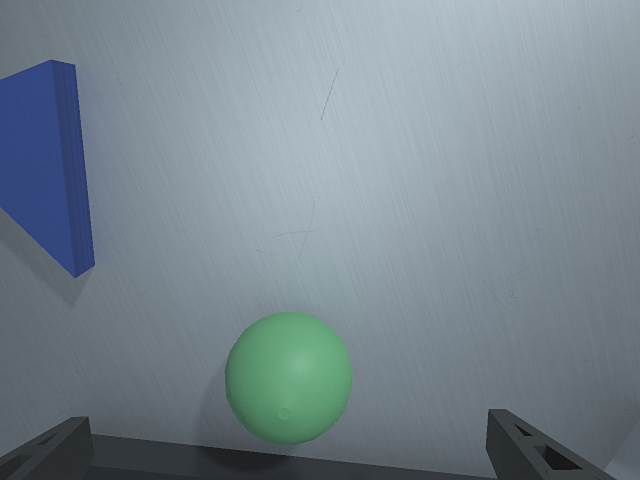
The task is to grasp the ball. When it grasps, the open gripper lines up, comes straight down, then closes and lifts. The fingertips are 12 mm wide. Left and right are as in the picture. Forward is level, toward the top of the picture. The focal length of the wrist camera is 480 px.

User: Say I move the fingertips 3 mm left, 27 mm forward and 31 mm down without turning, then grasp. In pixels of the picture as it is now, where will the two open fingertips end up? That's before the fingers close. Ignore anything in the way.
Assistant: (117, 299) and (451, 293)

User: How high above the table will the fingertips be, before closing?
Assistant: 31 mm

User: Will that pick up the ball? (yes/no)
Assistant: no

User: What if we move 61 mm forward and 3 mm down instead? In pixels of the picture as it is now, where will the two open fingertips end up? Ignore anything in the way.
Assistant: (68, 211) and (503, 202)

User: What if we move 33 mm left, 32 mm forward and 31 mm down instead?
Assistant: (19, 285) and (356, 278)
